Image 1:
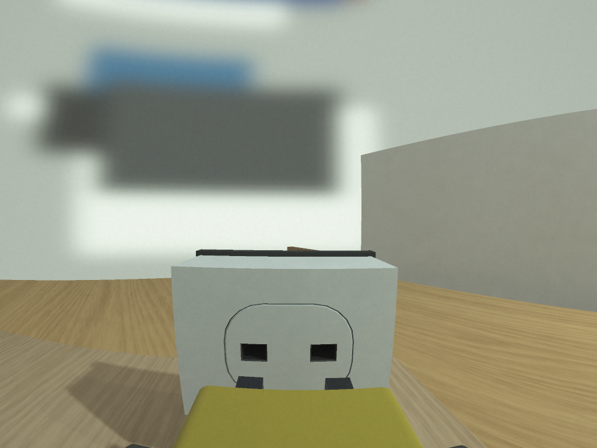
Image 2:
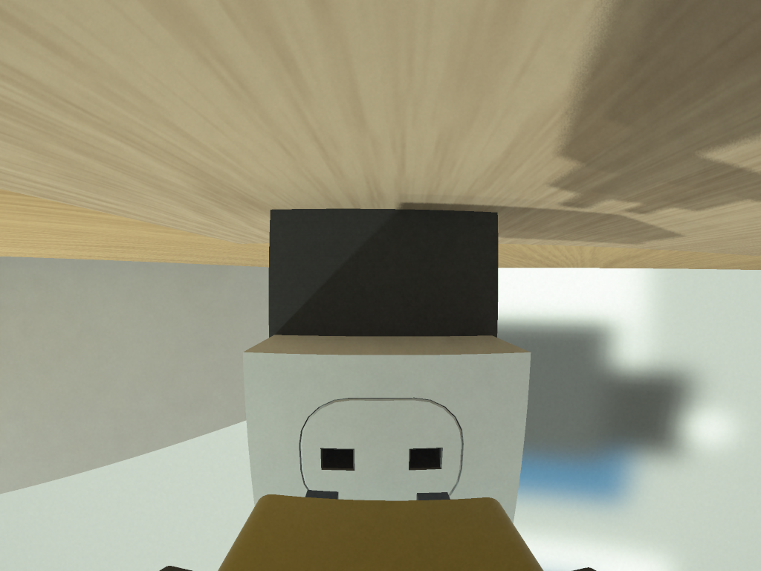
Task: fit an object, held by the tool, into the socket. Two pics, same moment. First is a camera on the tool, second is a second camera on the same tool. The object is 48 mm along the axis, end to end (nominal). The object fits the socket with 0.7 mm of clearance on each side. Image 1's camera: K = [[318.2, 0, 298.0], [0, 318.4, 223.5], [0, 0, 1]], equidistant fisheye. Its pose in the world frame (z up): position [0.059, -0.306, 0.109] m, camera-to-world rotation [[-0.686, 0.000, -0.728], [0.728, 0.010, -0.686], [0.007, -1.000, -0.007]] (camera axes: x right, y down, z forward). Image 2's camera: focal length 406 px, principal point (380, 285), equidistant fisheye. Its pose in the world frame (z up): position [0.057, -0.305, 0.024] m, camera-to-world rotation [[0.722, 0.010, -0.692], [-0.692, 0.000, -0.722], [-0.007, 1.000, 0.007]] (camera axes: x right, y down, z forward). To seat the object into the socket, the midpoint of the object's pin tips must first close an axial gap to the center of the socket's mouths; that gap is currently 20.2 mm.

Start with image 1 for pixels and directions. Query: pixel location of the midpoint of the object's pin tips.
(294, 383)
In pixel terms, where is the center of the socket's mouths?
(288, 353)
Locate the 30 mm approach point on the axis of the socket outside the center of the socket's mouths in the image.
(288, 403)
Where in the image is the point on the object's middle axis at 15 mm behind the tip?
(295, 418)
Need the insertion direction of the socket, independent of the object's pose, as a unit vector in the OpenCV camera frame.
[-0.03, -0.01, 1.00]
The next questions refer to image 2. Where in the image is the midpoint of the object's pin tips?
(377, 500)
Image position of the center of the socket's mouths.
(381, 459)
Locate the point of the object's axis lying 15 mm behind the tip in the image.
(378, 539)
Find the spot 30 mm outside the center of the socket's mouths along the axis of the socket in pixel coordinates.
(386, 526)
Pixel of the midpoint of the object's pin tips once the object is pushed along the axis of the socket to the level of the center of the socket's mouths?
(375, 460)
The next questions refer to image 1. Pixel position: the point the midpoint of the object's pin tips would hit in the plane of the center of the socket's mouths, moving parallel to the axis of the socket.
(293, 353)
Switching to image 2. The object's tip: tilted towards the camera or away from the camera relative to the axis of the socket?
away
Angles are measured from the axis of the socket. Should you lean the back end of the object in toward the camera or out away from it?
away
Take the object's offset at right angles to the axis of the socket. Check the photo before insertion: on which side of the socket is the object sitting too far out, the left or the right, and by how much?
The left, 1.5 mm
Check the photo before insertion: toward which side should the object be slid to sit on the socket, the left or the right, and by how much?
The right, 1.5 mm
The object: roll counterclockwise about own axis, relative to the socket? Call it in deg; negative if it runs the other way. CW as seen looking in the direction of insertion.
-1.2
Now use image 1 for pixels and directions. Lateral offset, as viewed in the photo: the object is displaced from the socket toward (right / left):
Right
